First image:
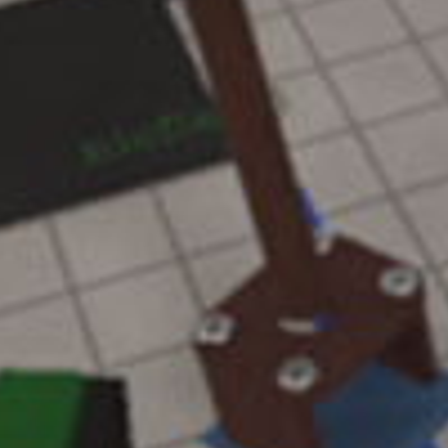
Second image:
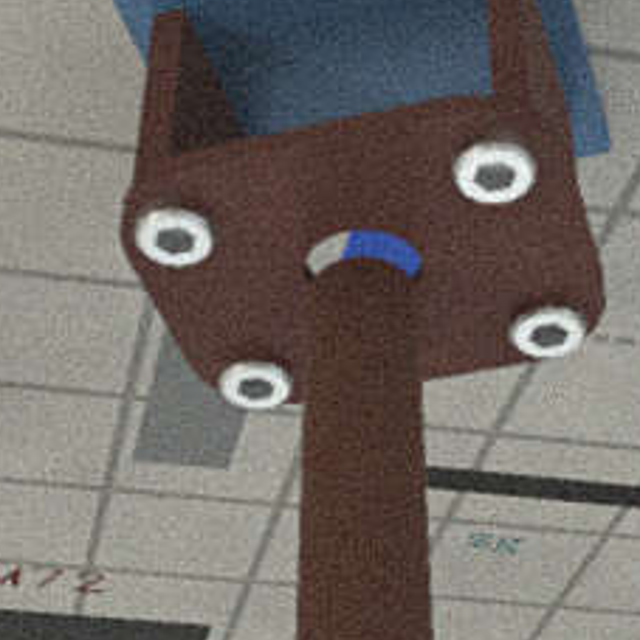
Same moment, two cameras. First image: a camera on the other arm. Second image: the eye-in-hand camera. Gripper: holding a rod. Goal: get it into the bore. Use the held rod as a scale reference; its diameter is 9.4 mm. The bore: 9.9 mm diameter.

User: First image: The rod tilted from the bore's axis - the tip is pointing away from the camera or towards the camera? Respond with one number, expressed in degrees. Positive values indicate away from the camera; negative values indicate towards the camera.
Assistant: -10
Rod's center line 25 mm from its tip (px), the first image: [269, 184]
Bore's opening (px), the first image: [306, 312]
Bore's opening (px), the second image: [363, 271]

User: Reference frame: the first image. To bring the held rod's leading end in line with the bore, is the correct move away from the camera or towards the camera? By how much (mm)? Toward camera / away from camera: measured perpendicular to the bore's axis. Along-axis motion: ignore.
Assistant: 1 mm away
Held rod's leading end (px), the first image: [307, 307]
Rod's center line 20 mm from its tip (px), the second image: [363, 464]
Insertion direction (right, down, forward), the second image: [0.01, -0.76, 0.65]
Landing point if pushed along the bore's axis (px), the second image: [362, 281]
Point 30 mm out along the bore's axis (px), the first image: [274, 179]

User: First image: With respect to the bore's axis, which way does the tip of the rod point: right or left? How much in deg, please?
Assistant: 3° right

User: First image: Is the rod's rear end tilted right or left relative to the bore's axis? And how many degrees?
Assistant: 3° left
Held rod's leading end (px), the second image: [362, 300]
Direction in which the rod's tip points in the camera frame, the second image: [-0.01, -0.63, 0.78]
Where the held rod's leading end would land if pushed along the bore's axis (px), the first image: [309, 316]

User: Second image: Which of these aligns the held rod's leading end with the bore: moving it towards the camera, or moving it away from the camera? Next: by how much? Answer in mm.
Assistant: 1 mm towards

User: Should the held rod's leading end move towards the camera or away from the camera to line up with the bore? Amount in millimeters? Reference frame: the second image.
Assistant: 1 mm towards
